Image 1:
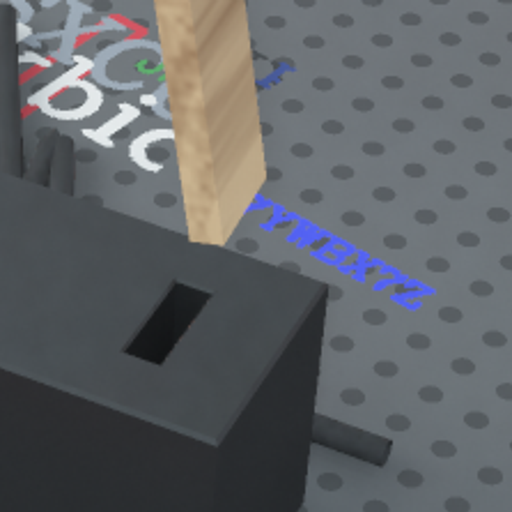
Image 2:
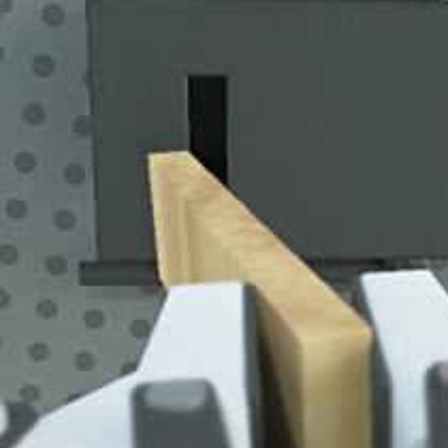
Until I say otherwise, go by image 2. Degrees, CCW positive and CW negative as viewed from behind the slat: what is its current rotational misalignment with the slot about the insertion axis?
4°
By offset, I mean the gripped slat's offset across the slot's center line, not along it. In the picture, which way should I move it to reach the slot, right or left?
right
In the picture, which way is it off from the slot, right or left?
left
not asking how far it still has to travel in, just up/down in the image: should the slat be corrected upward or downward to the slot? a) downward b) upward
b
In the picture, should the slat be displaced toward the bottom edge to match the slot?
No
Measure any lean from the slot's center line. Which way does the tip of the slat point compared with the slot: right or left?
Left
